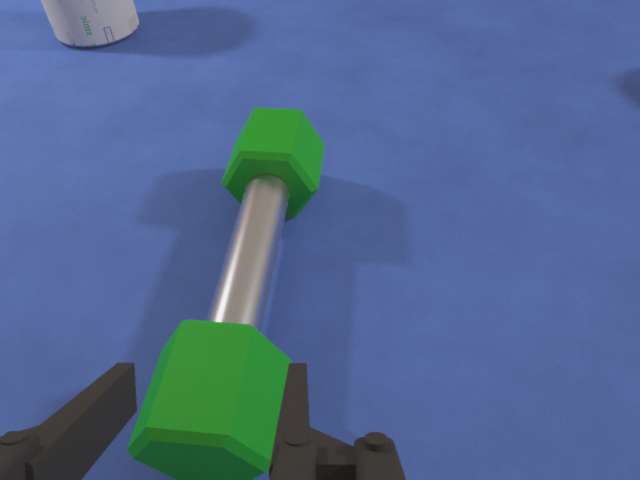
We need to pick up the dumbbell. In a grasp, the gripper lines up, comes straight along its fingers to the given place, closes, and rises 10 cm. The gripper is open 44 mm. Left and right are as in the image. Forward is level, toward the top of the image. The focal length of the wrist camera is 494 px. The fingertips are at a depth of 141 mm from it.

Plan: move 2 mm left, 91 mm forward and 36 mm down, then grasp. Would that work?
No
